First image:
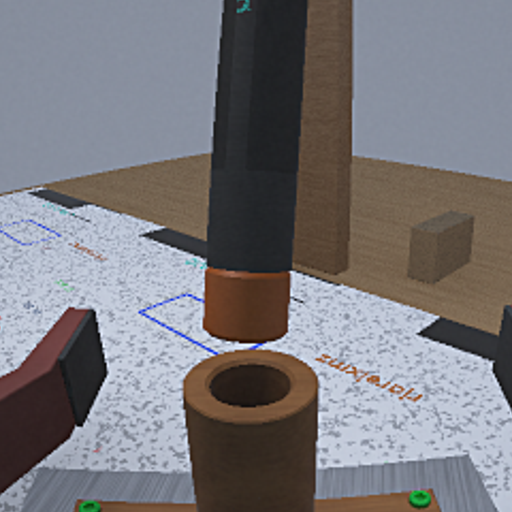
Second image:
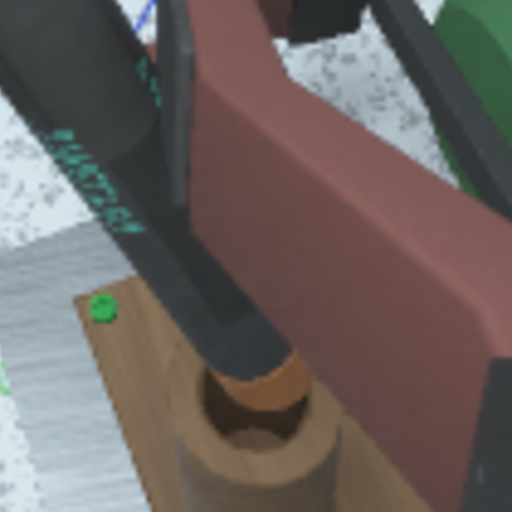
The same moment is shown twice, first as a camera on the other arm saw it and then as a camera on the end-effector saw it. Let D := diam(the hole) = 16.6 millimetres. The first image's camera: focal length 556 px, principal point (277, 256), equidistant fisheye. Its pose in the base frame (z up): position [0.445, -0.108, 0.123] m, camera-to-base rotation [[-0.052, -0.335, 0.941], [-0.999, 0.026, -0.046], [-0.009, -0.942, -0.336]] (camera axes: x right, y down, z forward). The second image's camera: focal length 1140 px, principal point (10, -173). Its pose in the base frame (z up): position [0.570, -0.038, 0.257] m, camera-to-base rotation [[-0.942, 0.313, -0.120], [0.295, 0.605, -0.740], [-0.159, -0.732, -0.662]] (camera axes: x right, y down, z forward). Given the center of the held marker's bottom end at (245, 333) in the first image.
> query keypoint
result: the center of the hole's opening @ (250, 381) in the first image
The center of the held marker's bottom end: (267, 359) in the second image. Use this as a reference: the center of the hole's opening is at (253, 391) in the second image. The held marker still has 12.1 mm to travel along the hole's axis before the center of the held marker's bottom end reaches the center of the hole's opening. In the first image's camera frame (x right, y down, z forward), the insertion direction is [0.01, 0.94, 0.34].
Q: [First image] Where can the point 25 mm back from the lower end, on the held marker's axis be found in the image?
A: (252, 199)
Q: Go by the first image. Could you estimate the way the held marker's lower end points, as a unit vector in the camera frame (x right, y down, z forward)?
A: [-0.06, 0.99, 0.10]
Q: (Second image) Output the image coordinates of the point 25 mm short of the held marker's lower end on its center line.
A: (220, 288)
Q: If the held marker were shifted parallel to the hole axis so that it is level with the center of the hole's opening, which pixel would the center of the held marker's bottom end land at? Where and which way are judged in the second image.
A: (268, 390)
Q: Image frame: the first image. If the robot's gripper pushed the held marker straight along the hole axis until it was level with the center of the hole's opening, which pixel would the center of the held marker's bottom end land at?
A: (247, 387)
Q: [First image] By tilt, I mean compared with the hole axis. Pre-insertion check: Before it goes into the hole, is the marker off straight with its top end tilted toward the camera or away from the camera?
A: Its top end is tilted 14° away from the camera.
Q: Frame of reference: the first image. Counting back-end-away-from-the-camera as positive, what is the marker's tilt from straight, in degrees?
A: 14 degrees
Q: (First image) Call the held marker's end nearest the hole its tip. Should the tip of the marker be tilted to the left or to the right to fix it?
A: The tip should be tilted to the right.
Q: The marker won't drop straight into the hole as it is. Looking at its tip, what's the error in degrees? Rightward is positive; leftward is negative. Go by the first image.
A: -5°
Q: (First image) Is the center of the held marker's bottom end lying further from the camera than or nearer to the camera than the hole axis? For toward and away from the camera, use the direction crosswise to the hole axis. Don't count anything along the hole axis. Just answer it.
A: Nearer
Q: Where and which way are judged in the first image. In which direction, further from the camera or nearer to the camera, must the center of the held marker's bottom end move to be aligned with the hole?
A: Further
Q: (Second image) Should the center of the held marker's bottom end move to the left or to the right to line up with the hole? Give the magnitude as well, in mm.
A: 2 mm left
